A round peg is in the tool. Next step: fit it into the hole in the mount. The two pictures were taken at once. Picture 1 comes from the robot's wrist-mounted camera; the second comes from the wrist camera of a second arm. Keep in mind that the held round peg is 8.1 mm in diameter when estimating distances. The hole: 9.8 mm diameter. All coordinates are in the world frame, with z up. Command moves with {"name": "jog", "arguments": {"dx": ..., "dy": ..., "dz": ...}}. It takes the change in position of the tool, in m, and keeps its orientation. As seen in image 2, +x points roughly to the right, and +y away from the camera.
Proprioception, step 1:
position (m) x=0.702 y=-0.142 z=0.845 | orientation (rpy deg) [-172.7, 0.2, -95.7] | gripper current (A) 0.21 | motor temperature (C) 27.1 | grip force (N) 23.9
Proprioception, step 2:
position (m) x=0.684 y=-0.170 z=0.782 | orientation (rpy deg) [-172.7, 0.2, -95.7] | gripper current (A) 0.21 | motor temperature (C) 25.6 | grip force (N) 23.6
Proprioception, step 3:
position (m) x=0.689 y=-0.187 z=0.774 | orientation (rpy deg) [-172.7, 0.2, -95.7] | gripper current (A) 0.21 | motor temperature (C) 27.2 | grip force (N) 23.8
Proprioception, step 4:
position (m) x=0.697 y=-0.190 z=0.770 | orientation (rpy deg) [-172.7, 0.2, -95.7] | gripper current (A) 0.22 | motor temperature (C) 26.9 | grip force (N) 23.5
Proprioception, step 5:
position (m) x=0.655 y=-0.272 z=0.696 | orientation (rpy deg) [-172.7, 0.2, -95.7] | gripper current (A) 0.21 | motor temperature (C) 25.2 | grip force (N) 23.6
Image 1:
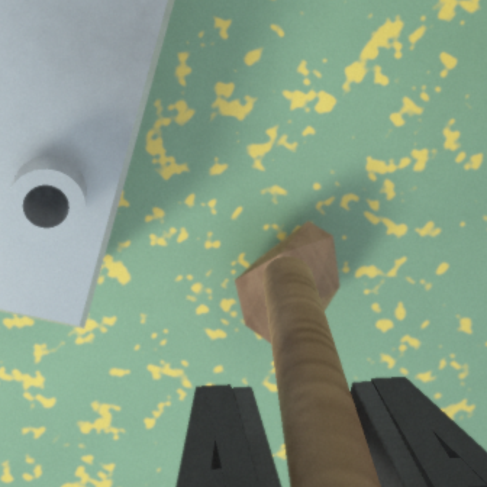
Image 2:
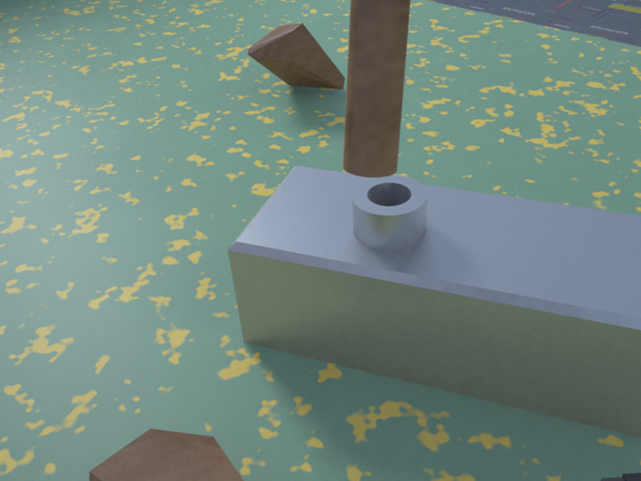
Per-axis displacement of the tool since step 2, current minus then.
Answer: x=-0.029 y=-0.102 z=-0.086

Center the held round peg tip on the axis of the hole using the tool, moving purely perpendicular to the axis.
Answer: {"name": "jog", "arguments": {"dx": 0.006, "dy": 0.042, "dz": 0.000}}
